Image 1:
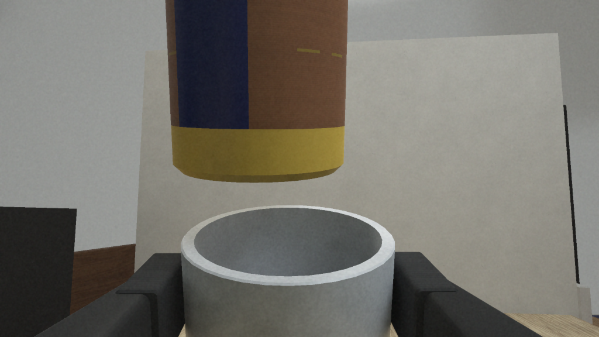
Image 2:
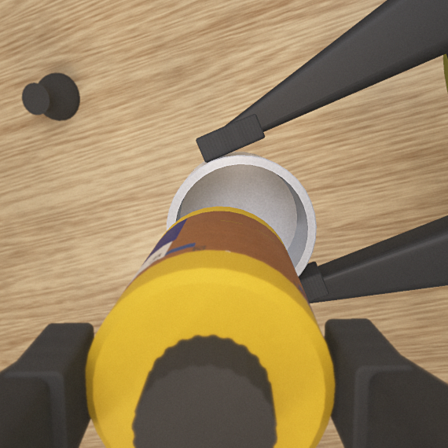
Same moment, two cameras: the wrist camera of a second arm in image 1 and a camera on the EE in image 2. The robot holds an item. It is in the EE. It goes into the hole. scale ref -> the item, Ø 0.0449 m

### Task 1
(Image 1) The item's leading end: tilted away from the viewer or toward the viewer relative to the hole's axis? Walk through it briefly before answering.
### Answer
If it were straight, the item would be seen about 79° from end-on
It's seen about 81° from end-on
Its tail end leans 81 - 79 = 2° away from the viewer, so its leading end points toward the viewer
Final answer: Toward

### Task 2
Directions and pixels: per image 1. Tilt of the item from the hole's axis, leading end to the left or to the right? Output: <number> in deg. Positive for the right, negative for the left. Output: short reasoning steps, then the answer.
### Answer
Leading end at (260, 168)
30 mm back along its center line: (259, 53)
If it were straight, that would be at (258, 52)
The difference has a component of 0.5 px to the right
At about 3.91 px/mm, that's 0.5 / 3.91 = 0.1 mm
Its tail end leans asin(0.1 / 30) = 0° that way
Final answer: 0

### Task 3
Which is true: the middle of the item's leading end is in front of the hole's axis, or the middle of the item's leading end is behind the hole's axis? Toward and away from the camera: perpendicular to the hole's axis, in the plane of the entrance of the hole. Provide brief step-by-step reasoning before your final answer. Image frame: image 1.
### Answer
Leading end at (260, 168), hole at (288, 234)
Gap along the axis ≈ 14.7 mm
Pushed straight in, it lands at (260, 219)
Its miss has a component of 14.6 px away from the viewer
Scale that way ≈ 1.27 px/mm
Offset = 14.6 / 1.27 = 11.5 mm
Final answer: Behind
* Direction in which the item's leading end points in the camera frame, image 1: [-0.01, 0.99, 0.16]
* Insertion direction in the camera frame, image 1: [-0.01, 0.98, 0.20]
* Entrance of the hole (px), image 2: (241, 231)
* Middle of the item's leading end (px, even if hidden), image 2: (220, 274)
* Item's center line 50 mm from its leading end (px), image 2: (214, 333)
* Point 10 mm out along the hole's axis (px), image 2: (242, 236)
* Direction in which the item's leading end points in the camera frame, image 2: [0.03, -0.18, 0.98]
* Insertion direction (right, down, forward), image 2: [0.00, -0.16, 0.99]
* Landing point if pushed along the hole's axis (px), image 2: (220, 263)

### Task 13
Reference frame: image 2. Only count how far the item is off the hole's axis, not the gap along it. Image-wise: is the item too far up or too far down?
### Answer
Too far down

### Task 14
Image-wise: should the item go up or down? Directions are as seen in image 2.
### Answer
Up
